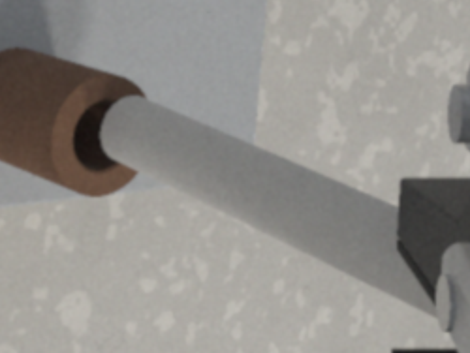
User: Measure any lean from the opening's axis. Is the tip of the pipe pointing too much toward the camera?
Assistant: Yes

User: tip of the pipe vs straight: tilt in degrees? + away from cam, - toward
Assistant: -2°

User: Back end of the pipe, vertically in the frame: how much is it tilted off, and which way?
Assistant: 4°, down

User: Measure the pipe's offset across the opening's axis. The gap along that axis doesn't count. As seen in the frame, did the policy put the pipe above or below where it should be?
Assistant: Above

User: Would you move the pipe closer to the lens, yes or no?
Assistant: Yes

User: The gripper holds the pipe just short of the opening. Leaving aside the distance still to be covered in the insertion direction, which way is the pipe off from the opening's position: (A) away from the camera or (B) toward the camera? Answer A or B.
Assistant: A
